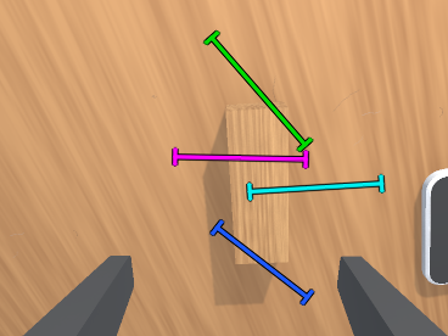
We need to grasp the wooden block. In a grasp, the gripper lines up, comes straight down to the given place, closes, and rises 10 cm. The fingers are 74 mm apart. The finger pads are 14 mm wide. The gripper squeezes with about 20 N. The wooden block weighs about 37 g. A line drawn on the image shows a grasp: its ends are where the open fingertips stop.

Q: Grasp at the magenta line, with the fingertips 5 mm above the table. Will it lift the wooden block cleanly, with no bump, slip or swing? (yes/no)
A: yes
